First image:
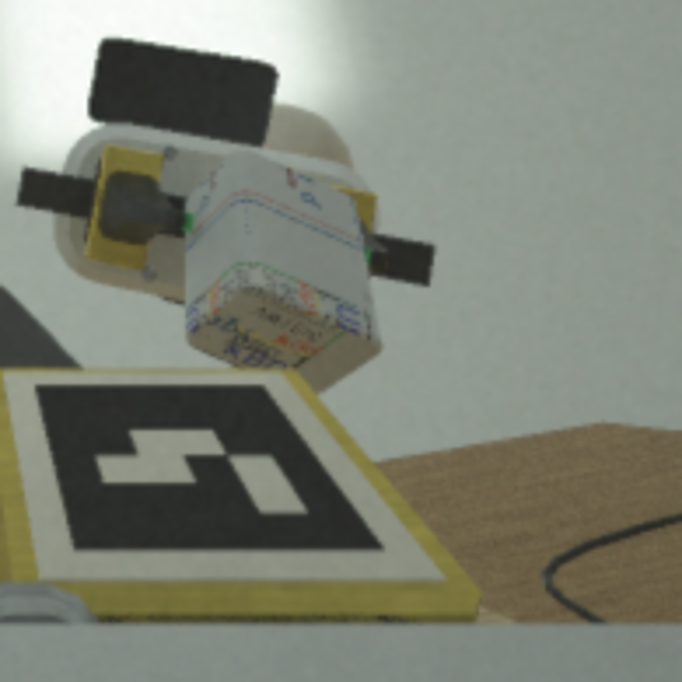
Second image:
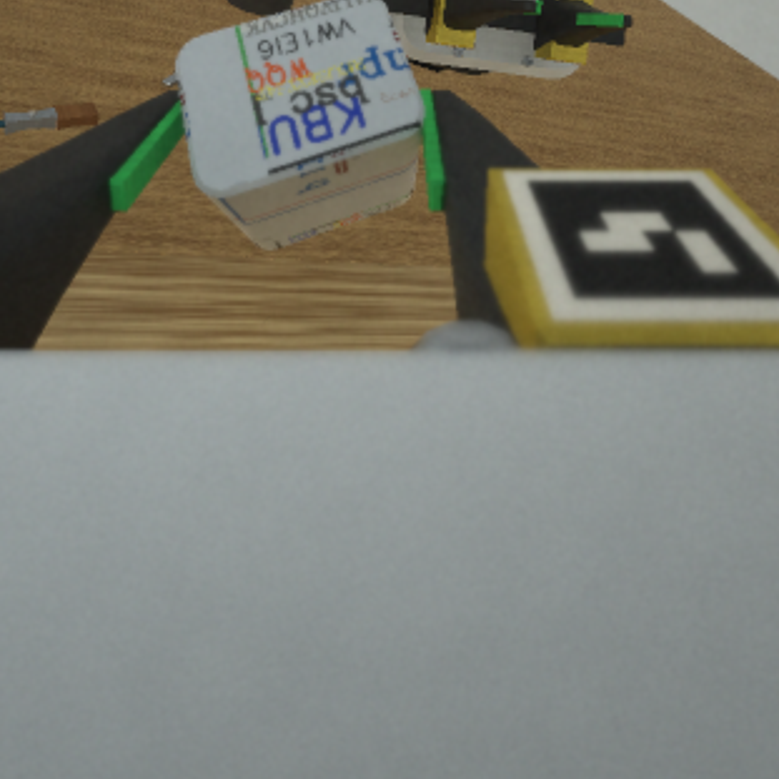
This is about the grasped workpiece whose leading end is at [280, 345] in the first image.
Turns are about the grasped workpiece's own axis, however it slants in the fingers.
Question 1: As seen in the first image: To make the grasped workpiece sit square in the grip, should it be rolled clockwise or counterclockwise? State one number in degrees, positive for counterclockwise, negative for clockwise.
19

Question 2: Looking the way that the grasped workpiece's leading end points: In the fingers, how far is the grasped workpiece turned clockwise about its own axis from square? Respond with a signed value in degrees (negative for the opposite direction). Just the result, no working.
-19

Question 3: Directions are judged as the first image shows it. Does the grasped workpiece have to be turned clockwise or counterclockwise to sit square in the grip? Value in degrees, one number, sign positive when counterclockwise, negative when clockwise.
19

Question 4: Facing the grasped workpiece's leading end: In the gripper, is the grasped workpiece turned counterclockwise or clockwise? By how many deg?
clockwise, 19°
